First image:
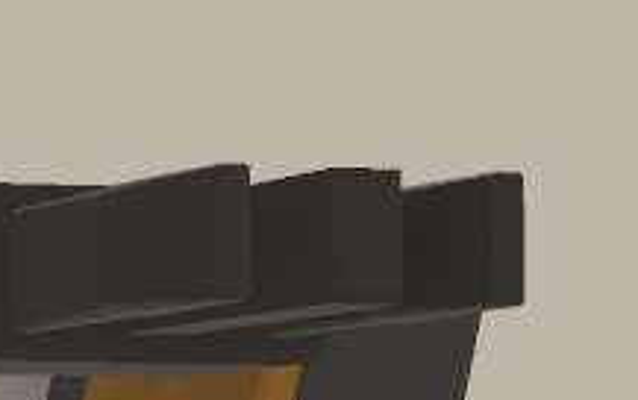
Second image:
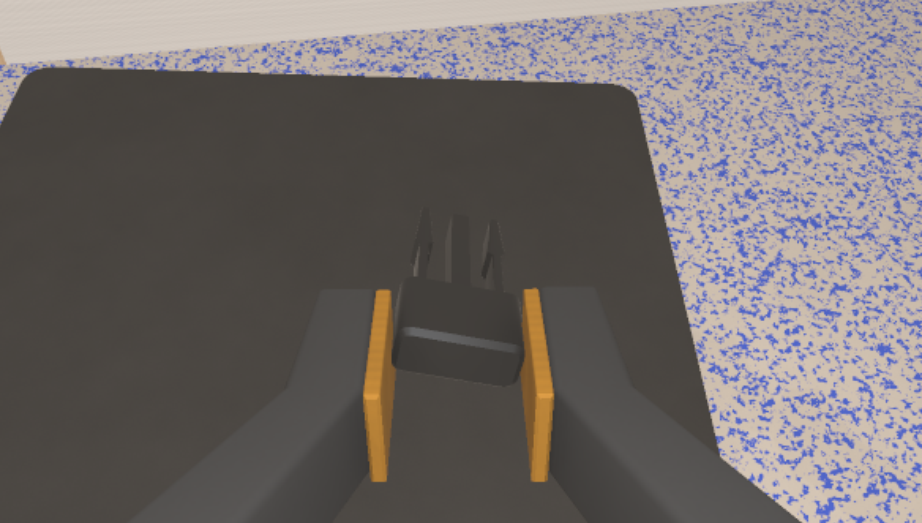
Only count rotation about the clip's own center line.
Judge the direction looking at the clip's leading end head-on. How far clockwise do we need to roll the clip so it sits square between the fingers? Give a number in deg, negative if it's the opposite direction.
13
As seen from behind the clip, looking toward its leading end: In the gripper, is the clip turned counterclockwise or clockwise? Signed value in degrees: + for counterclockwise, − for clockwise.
-13
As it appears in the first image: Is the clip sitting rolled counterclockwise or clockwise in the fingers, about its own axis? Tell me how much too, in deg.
Counterclockwise, 13°
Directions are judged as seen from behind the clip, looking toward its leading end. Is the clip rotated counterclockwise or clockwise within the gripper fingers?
Clockwise
